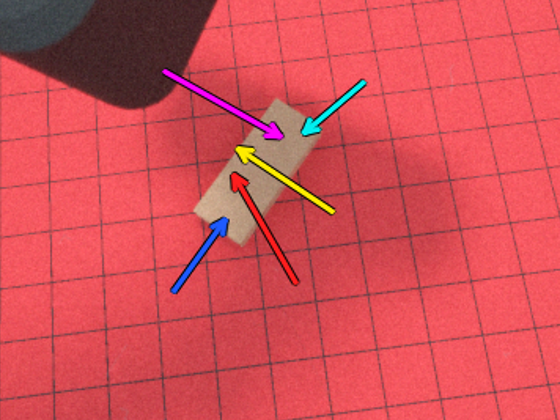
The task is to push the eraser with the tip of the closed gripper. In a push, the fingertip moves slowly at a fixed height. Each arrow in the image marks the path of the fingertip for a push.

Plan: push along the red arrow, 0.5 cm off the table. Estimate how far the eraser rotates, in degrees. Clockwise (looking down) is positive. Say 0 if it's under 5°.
53

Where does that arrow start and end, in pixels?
From [295, 282] to [234, 175]
